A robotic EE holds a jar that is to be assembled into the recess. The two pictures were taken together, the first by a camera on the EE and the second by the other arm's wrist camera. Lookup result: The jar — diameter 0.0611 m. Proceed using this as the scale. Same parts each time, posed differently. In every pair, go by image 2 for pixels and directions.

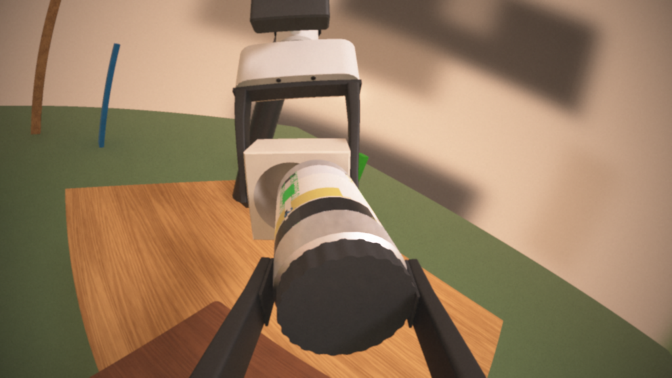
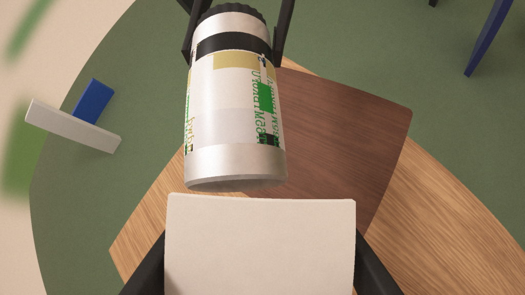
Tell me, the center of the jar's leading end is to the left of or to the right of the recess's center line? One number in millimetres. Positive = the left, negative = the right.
21.1

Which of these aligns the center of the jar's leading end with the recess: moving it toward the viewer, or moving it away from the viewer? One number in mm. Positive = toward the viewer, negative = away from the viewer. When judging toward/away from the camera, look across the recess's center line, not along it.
-4.4

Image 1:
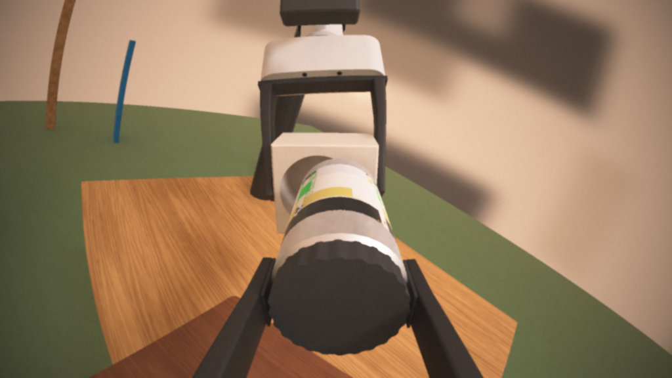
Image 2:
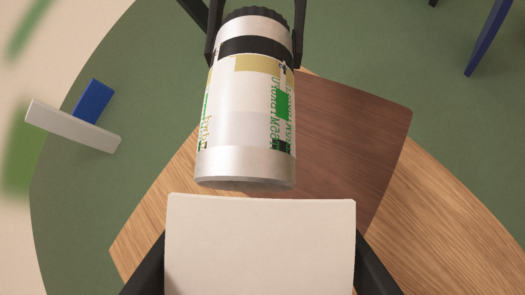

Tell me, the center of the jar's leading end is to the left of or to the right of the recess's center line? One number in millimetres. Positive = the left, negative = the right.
16.8

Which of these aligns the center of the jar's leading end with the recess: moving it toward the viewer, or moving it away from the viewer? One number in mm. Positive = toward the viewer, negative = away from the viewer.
-0.9

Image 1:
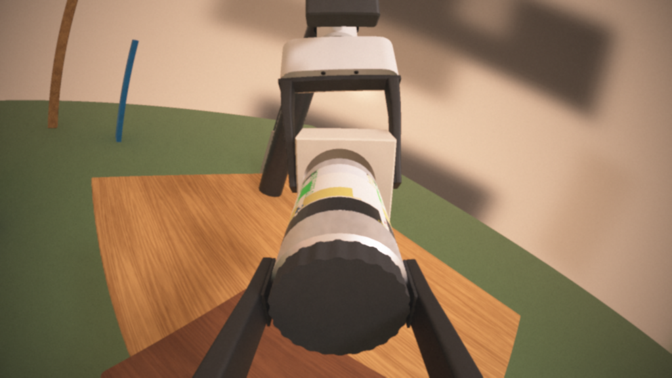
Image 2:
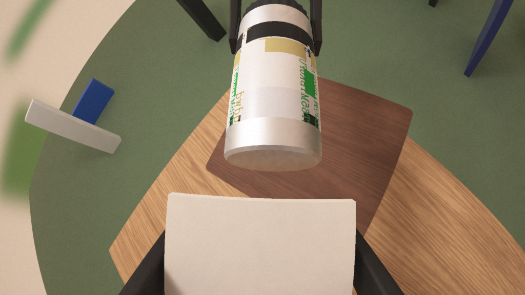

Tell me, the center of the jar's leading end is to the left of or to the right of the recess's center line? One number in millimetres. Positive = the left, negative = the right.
0.0

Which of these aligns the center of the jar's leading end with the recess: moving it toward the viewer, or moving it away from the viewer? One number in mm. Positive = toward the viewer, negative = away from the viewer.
0.0

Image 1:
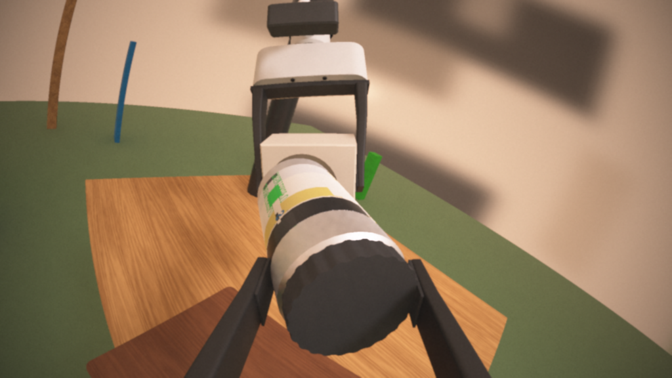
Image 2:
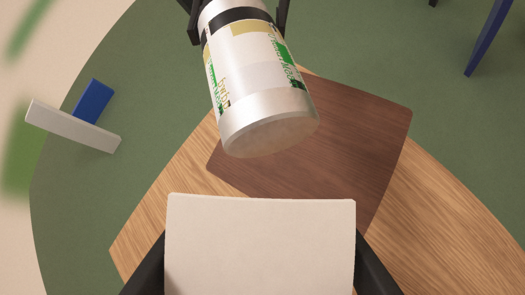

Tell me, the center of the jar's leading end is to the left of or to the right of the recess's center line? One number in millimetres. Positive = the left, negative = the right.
-0.2

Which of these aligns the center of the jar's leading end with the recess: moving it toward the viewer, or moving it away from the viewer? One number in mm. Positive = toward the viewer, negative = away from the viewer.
-7.9

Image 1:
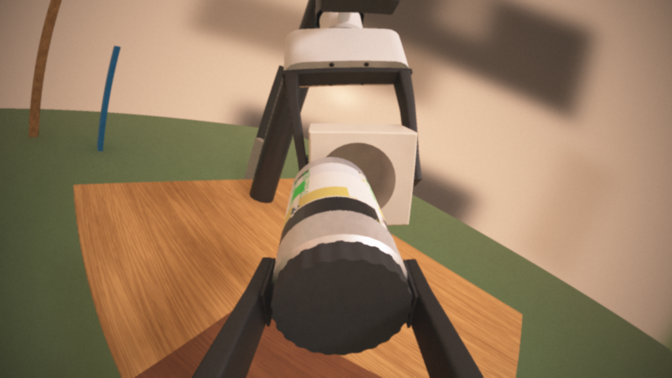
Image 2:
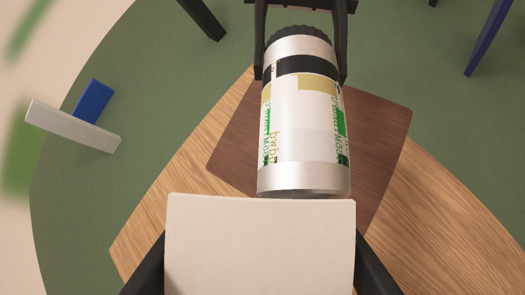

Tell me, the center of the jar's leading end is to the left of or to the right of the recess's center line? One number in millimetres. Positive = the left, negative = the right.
-20.1

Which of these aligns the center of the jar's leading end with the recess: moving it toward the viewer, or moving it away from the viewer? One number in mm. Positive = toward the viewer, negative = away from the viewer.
10.0
